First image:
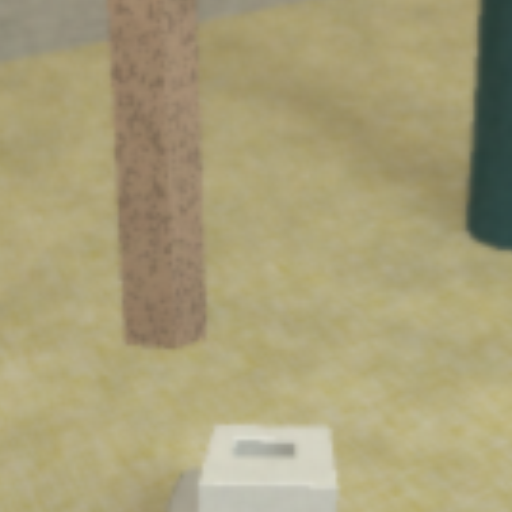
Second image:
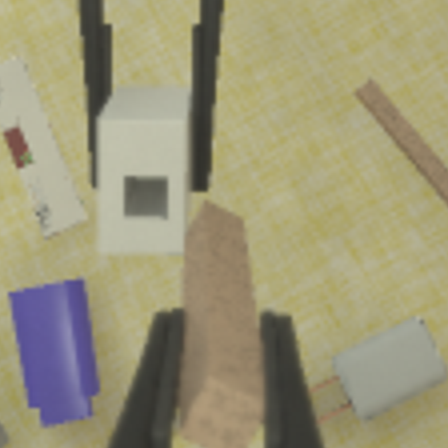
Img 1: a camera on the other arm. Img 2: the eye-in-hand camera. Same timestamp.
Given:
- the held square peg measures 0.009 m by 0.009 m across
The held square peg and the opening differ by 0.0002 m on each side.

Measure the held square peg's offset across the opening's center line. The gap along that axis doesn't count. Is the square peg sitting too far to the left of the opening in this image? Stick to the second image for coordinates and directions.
No
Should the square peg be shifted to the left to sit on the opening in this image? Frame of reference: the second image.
Yes
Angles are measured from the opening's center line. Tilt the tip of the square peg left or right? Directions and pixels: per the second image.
Right
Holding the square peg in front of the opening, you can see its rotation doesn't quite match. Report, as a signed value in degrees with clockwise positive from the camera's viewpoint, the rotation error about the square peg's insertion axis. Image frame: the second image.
+27 degrees
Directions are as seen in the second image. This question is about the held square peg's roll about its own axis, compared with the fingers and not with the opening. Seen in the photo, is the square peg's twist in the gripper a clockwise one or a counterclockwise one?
It's a clockwise twist.
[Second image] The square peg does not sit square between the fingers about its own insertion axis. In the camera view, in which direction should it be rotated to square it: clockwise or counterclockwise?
Counterclockwise
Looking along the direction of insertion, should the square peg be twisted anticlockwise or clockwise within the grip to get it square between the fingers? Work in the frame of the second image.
anticlockwise
